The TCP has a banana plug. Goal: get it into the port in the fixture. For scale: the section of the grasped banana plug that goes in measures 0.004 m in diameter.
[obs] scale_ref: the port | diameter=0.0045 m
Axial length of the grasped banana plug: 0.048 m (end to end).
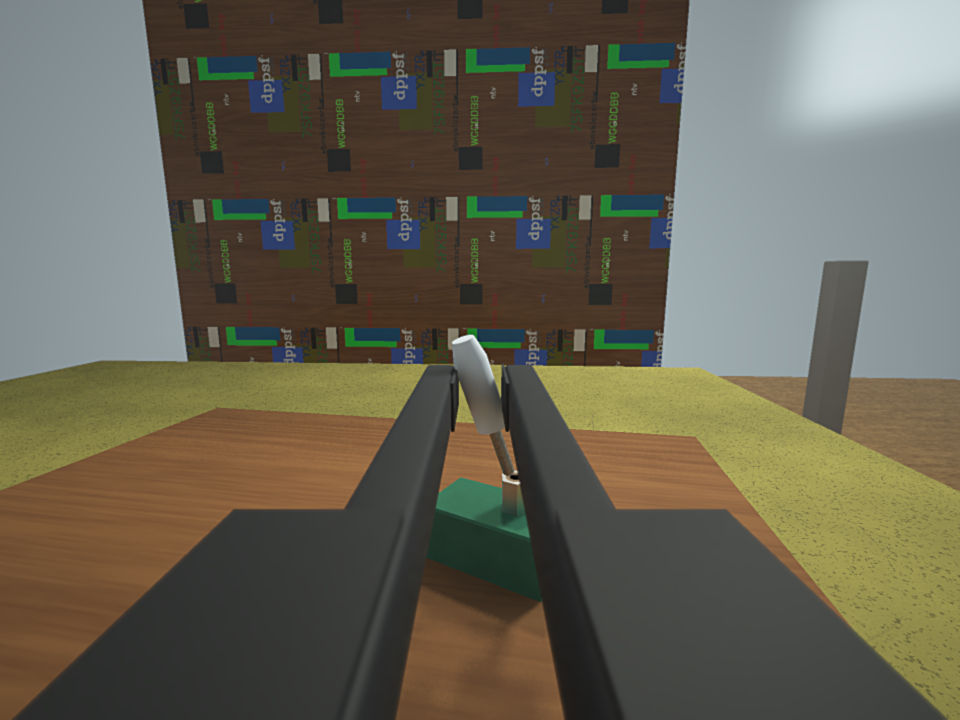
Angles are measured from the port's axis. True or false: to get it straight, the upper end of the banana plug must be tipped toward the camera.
False
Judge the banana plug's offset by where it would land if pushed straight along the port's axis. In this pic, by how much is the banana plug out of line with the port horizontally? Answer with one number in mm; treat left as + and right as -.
+2.3 mm
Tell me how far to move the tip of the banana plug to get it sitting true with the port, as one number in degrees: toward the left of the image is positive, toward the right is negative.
18°
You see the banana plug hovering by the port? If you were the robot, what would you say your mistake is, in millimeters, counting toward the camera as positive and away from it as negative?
+5.5 mm
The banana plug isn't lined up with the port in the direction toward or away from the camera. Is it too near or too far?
Too near
